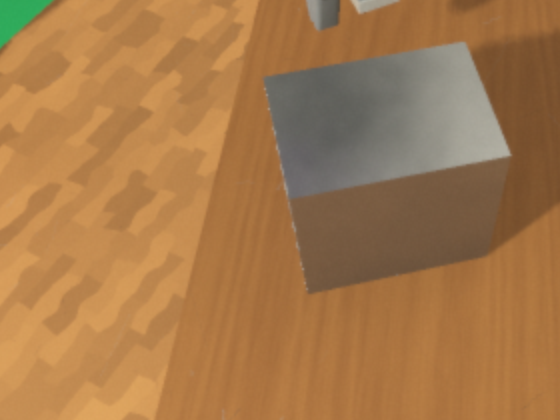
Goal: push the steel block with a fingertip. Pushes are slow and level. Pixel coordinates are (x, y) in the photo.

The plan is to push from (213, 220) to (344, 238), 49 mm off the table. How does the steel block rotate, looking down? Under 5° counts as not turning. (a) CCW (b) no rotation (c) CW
a
